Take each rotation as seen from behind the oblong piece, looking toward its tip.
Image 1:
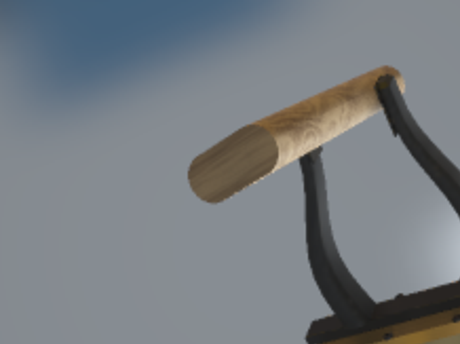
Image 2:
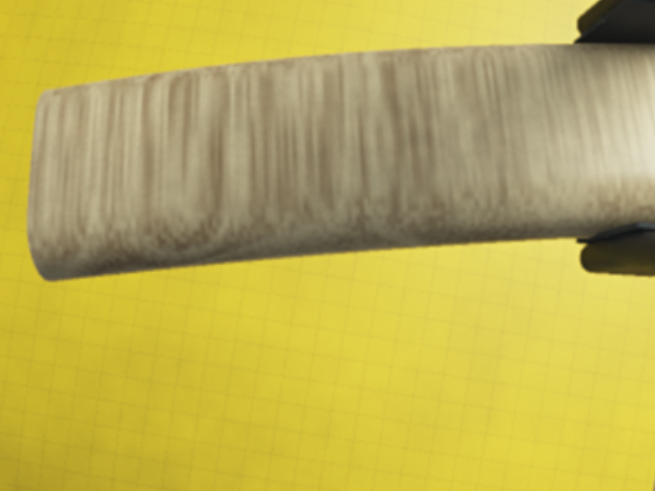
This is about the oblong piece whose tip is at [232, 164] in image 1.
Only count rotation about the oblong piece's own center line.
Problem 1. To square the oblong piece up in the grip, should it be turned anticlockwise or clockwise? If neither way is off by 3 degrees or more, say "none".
anticlockwise
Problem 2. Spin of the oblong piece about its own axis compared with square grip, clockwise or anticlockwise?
clockwise
